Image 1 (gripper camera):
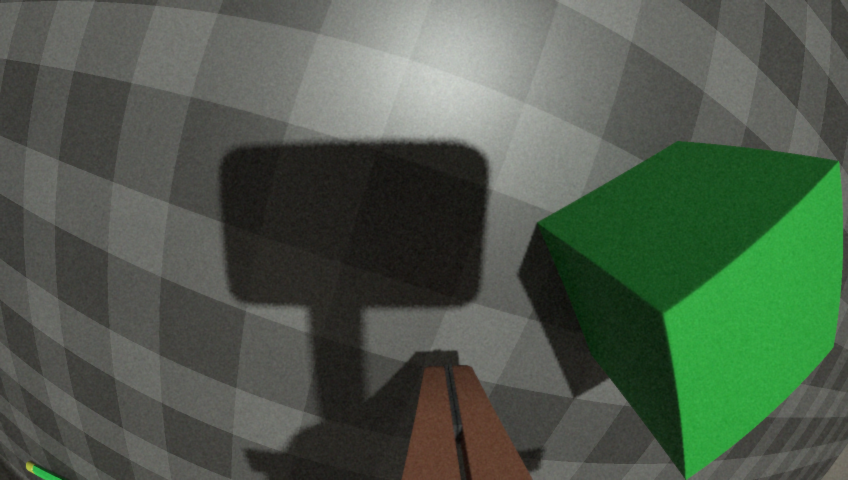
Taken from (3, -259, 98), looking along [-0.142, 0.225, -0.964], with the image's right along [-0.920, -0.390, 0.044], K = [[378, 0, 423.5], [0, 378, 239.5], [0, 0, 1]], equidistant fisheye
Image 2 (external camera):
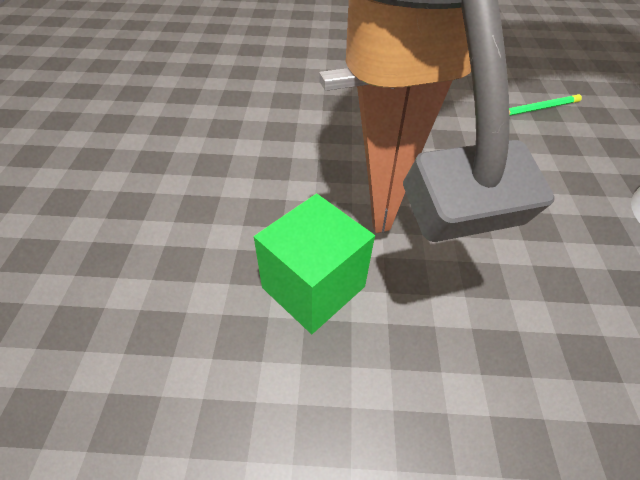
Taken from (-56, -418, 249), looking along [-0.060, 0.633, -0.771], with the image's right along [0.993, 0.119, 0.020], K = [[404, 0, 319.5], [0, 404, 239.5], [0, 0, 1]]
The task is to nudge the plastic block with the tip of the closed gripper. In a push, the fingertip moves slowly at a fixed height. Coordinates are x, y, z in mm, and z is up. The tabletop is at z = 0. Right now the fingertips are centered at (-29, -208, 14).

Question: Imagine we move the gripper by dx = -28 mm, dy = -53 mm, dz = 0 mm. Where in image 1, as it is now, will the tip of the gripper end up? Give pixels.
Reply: (627, 234)

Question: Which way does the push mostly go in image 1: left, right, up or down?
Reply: right

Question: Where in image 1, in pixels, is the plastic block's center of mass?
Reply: (697, 285)

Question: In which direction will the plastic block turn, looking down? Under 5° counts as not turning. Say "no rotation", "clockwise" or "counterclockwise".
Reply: clockwise
